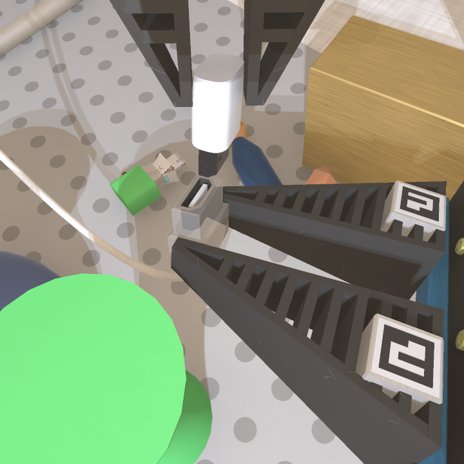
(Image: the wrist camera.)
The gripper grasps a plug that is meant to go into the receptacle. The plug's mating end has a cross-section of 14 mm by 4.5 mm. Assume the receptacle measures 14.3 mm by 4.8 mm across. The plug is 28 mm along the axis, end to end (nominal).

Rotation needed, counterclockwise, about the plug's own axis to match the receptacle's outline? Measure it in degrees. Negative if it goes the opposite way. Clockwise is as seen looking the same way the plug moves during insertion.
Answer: -1

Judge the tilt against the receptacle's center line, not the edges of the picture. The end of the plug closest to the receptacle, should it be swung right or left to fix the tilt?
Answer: It should be swung right.

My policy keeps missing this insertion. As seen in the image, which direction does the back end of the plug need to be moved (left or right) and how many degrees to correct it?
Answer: Left, 3 degrees

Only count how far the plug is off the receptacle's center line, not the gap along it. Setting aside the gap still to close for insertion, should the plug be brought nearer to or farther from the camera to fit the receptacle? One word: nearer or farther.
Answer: nearer

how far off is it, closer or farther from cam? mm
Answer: farther, 1 mm
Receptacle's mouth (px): x=198, y=193
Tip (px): x=215, y=163
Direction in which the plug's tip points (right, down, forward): [-0.07, 0.70, 0.72]
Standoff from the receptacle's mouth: 10 mm
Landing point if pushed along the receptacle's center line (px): x=215, y=189
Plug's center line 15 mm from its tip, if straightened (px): x=214, y=115
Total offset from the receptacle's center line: 5 mm
